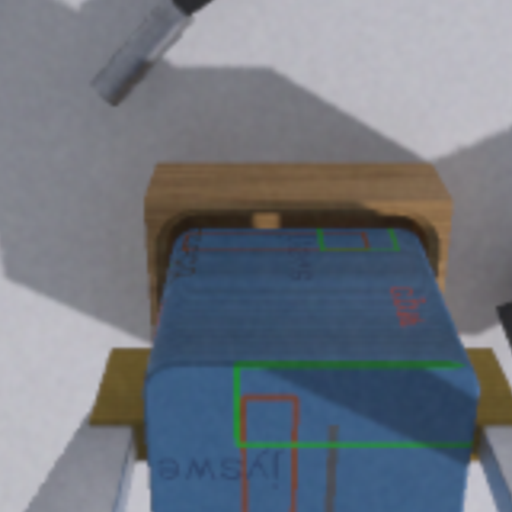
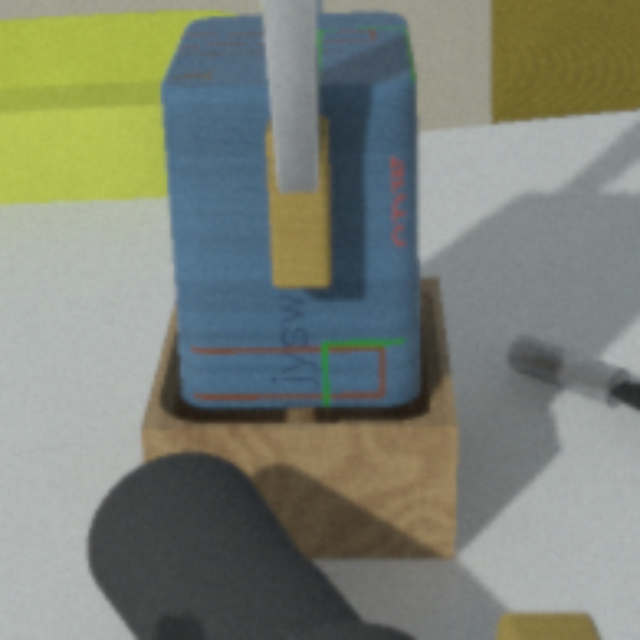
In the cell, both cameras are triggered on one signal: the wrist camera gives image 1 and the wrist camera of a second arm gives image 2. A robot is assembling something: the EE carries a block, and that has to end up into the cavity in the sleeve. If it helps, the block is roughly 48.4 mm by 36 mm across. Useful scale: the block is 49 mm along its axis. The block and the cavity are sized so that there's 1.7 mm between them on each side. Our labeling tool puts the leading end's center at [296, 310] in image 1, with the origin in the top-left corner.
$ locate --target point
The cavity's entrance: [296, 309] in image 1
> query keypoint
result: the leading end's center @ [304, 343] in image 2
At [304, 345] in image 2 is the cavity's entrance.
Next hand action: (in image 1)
It's lined up and straight, so slide it straight in.
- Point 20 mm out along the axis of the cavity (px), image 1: [300, 362]
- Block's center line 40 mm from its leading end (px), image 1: [305, 429]
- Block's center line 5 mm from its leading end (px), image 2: [303, 315]
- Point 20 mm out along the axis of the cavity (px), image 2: [300, 229]
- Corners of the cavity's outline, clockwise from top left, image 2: [197, 288], [419, 284], [432, 415], [167, 418]
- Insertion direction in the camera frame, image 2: [0.07, 0.87, 0.48]
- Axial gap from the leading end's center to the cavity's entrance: 0 mm
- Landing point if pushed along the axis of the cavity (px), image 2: [304, 345]
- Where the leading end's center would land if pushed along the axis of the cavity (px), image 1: [296, 309]
